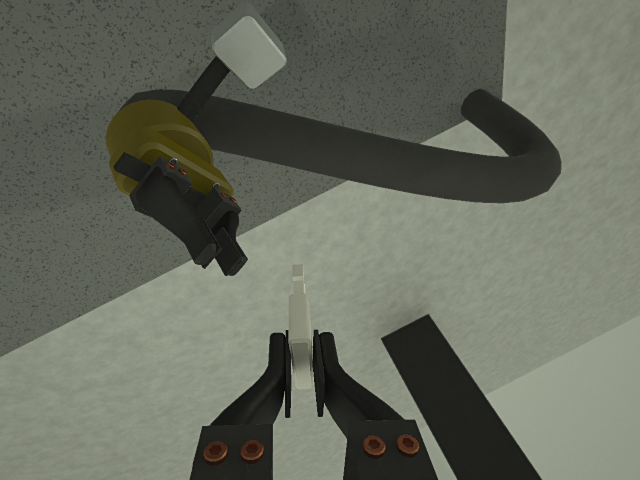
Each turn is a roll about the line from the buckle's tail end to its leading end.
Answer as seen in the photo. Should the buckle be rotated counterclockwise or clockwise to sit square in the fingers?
Clockwise
